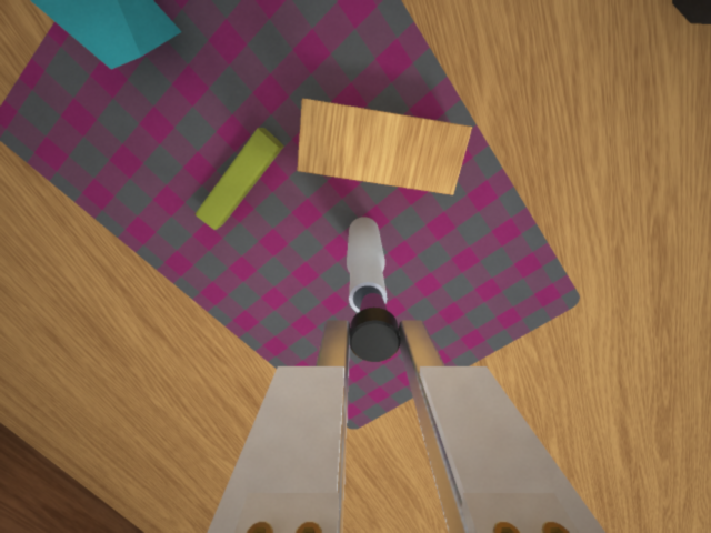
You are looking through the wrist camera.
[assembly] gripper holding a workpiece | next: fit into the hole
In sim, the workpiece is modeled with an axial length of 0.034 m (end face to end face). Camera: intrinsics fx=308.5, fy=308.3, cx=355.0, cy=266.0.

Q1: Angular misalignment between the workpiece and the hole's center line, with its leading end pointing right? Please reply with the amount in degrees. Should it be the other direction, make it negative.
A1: 1

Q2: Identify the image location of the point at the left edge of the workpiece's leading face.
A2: x=361, y=303

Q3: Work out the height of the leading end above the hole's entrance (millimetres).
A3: 2.2 mm

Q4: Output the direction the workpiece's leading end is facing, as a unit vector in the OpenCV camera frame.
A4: [0.03, -0.41, 0.91]

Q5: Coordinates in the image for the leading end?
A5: x=372, y=303

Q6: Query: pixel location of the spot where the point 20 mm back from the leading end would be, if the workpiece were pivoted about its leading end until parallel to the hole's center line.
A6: x=374, y=325

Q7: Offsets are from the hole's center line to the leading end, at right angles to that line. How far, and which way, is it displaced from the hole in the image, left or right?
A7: 2.5 mm right

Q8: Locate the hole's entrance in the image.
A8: x=367, y=299

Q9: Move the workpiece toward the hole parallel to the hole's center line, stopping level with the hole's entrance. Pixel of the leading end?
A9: x=372, y=300

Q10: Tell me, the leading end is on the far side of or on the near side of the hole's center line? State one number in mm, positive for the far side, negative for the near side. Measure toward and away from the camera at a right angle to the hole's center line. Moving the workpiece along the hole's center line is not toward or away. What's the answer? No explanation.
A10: 1.4

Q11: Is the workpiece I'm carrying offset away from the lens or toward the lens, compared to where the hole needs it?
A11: It's offset away from the lens.

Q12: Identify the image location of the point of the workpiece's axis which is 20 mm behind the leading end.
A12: x=373, y=324
